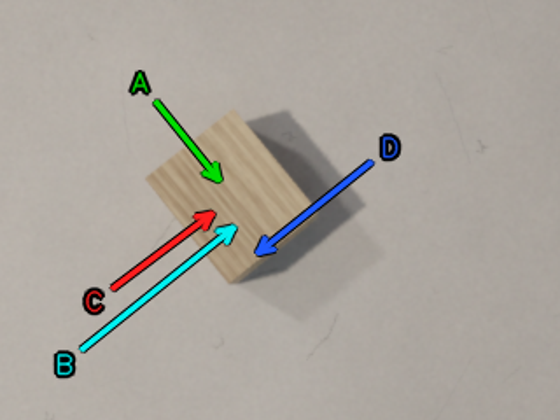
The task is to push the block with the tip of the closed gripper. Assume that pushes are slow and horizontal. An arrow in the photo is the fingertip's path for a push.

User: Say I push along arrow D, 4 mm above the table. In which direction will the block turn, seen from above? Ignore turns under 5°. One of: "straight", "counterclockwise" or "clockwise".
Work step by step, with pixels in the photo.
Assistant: The push goes from (370, 162) to (258, 252).
In the photo, it goes mostly left.
The center of mass is at (234, 198).
The push's line passes below the center of mass.
Pushing left, below the center of mass, turns it clockwise.
Answer: clockwise
